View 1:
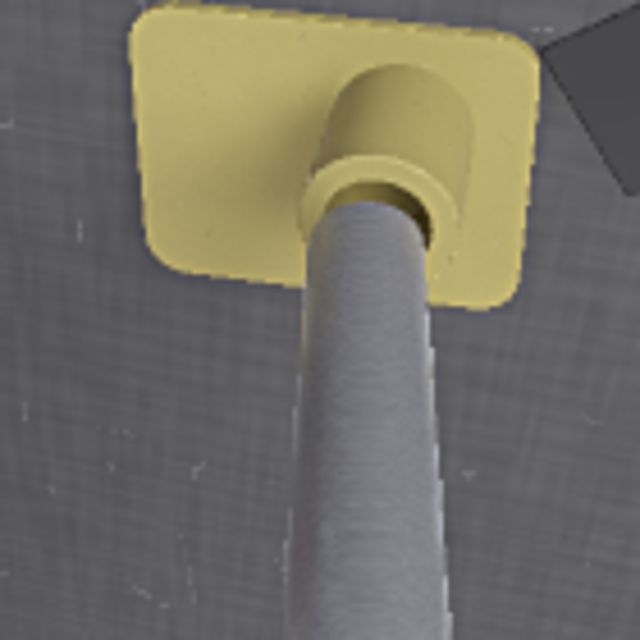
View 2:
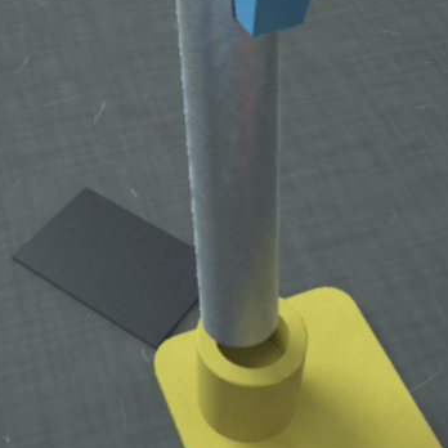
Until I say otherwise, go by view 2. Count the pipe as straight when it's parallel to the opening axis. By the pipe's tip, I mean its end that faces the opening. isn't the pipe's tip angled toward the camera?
yes

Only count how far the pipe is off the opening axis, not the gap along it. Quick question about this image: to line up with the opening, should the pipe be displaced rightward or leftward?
It should be displaced rightward.

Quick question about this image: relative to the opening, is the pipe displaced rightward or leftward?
It's displaced leftward.

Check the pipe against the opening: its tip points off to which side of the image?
Right

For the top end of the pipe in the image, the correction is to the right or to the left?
right

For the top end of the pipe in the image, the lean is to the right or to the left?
left

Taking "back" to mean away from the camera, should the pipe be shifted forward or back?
back
